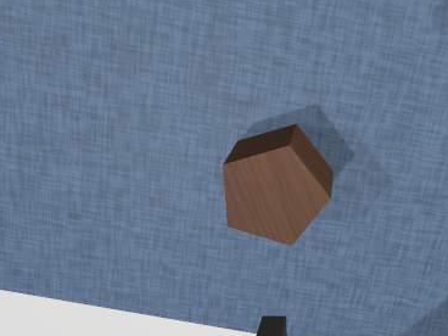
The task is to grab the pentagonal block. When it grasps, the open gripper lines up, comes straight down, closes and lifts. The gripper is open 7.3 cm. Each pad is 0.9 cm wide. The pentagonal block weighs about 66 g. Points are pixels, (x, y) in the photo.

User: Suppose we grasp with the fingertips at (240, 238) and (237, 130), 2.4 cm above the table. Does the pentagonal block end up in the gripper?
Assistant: Yes
